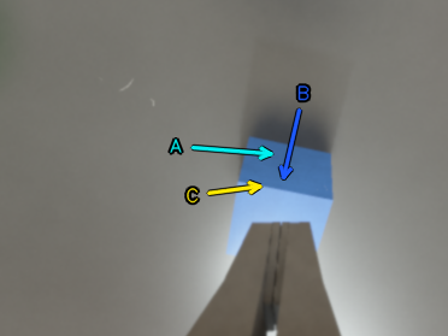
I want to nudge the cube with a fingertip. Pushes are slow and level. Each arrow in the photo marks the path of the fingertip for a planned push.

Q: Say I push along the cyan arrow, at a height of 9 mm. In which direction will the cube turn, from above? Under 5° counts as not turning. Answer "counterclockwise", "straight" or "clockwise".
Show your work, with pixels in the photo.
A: The push goes from (193, 147) to (270, 153).
In the photo, it goes mostly right.
The center of mass is at (280, 202). Projected to the push's height, it's at (281, 187).
The push's line passes above the center of mass.
Pushing right, above the center of mass, turns it clockwise.
Answer: clockwise
